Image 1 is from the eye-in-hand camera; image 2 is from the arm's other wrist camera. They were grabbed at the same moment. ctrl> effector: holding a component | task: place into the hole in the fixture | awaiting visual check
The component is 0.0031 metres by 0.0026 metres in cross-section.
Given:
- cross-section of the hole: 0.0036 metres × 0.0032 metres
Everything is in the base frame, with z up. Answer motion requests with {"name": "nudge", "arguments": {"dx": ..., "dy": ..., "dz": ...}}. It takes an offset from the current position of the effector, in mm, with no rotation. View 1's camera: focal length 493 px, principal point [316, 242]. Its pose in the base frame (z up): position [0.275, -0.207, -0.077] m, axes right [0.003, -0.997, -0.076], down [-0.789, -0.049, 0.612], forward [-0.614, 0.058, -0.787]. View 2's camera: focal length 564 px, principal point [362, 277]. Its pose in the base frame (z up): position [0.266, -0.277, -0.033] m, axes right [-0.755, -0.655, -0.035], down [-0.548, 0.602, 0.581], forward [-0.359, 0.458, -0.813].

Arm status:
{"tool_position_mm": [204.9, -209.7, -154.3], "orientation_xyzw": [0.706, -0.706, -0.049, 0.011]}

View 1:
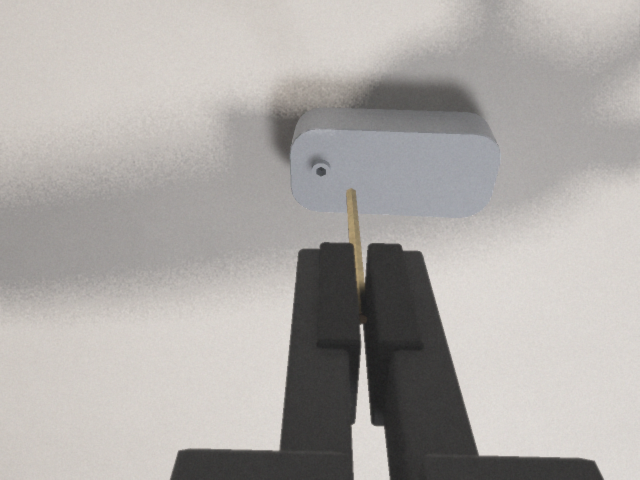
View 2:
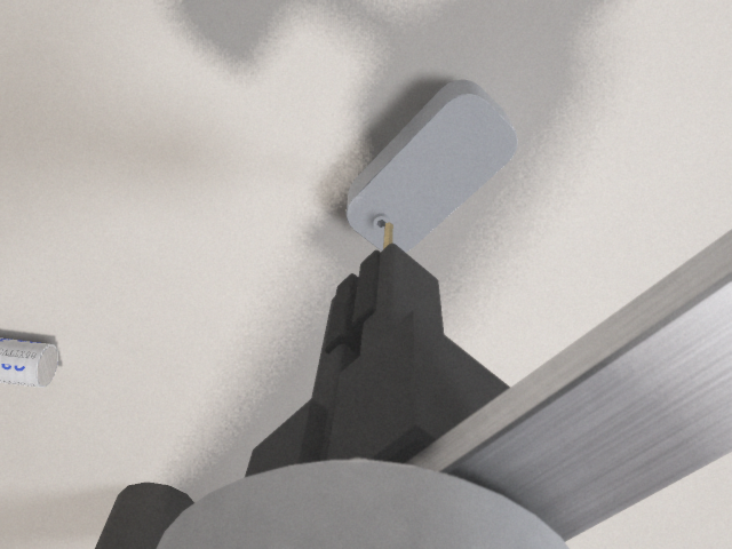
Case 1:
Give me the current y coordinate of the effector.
-209.7 mm
